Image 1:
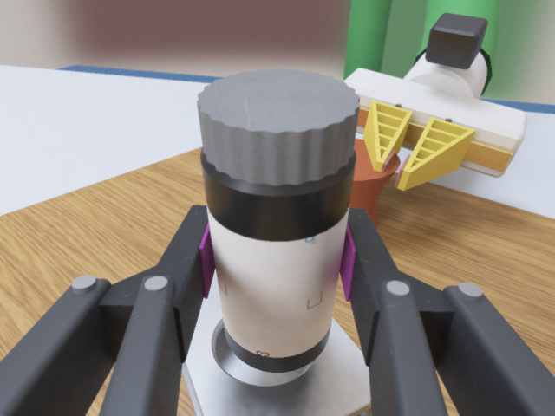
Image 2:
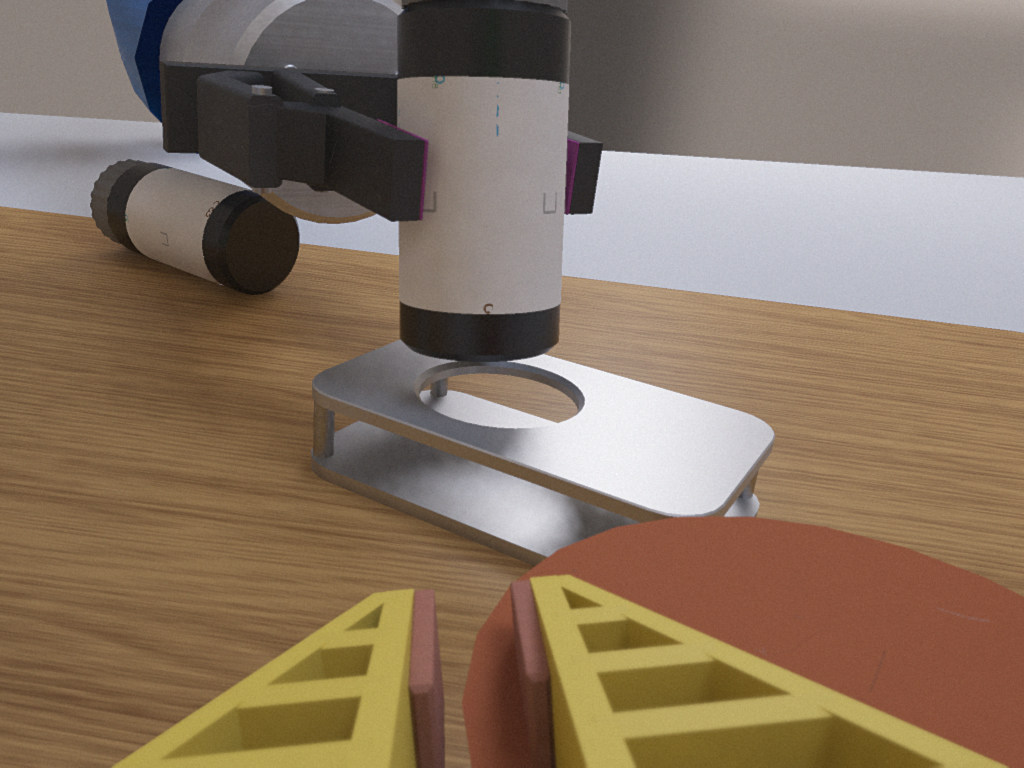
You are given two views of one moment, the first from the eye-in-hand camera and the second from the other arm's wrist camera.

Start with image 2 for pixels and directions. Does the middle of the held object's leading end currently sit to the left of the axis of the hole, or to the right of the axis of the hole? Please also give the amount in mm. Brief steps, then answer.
Bottom at (479, 345), hole at (500, 390)
Gap along the axis ≈ 11.0 mm
Pushed straight in, it lands at (475, 387)
Its miss has a component of 24.4 px left
Scale that way ≈ 4.08 px/mm
Offset = 24.4 / 4.08 = 6.0 mm
Answer: left, 6.0 mm
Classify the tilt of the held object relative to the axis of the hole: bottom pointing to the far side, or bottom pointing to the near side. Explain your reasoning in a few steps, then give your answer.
If it were straight, the held object would be seen about 70° from end-on
It's seen about 77° from end-on
Its back end leans 77 - 70 = 7° to the far side, so its bottom points to the near side
Answer: near side
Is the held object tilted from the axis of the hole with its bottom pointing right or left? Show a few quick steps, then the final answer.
Bottom at (479, 345)
50 mm back along its center line: (482, 129)
If it were straight, that would be at (498, 132)
The difference has a component of 16.4 px left
At about 4.49 px/mm, that's 16.4 / 4.49 = 3.7 mm
Its back end leans asin(3.7 / 50) = 4° that way, so its bottom points right
Answer: right
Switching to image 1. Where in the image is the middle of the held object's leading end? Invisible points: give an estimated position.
(277, 326)
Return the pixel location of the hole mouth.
(265, 338)
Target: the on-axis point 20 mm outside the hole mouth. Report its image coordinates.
(265, 299)
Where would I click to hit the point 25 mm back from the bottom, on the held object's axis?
(277, 280)
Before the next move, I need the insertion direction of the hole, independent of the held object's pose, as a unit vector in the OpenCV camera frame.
[-0.01, 0.86, 0.50]
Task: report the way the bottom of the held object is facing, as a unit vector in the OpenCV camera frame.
[0.00, 0.78, 0.62]
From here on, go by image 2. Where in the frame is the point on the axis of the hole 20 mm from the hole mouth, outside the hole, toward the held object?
(507, 313)
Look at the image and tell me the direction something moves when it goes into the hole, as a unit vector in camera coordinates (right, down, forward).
[-0.10, 0.92, 0.38]
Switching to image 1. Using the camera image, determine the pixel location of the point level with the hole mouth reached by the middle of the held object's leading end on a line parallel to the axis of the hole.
(277, 346)
